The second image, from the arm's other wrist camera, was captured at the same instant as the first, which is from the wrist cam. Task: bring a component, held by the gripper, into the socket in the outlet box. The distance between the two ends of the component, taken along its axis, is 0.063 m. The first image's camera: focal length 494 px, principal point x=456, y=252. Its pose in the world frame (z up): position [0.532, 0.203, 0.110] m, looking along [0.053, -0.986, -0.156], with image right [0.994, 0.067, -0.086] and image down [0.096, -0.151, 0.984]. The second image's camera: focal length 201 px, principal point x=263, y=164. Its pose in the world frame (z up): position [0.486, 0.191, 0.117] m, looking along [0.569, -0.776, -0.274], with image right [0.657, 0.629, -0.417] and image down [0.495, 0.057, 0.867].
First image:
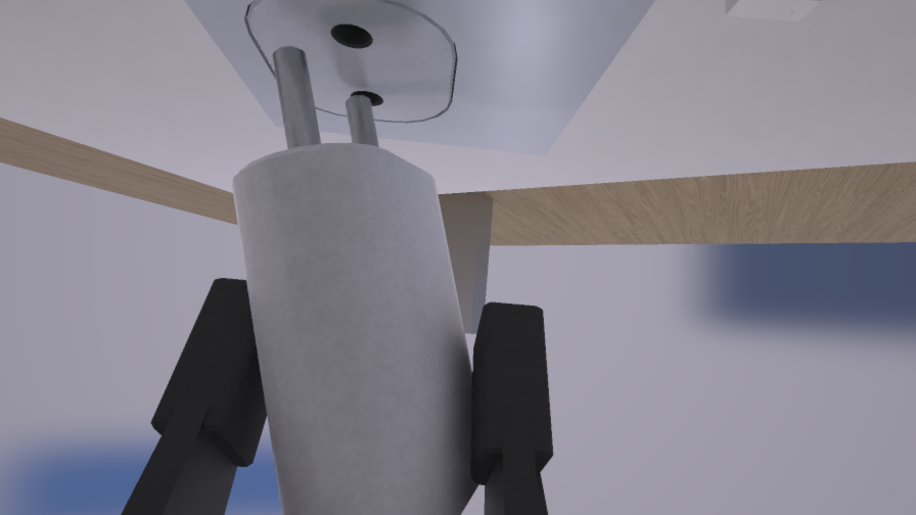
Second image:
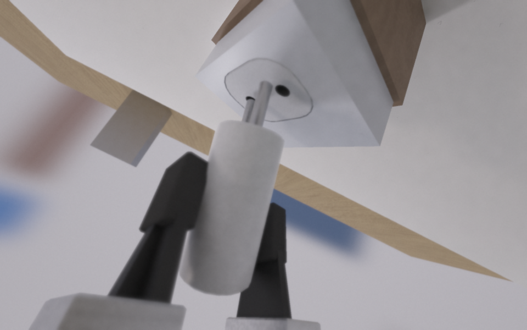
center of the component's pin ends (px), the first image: x=327, y=78
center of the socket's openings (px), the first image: x=360, y=71
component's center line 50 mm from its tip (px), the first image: x=384, y=407
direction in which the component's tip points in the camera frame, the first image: [-0.19, -0.98, 0.10]
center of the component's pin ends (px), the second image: x=258, y=93
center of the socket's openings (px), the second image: x=265, y=96
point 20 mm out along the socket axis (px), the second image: x=243, y=138
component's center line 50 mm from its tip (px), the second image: x=223, y=227
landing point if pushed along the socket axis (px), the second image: x=262, y=87
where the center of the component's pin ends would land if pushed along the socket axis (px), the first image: x=329, y=60
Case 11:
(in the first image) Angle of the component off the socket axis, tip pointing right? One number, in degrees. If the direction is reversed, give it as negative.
-16
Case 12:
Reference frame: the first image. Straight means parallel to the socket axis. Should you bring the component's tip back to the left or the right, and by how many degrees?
The right, 16°
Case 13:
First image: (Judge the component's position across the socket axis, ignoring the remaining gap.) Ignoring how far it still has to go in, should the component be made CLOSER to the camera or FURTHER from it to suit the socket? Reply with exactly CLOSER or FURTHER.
FURTHER
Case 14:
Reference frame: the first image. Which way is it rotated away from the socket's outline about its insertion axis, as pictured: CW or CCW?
CCW
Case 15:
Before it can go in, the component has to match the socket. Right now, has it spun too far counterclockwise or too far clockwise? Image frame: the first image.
counterclockwise
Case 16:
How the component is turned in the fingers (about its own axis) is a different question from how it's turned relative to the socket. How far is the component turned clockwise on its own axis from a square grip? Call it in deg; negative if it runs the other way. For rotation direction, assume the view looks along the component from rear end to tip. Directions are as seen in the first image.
-20
